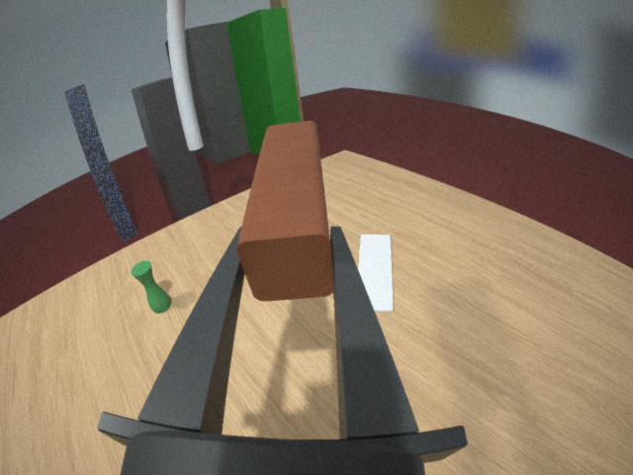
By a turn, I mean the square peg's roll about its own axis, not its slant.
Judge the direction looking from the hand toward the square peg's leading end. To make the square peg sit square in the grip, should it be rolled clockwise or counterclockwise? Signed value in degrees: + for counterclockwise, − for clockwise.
-6
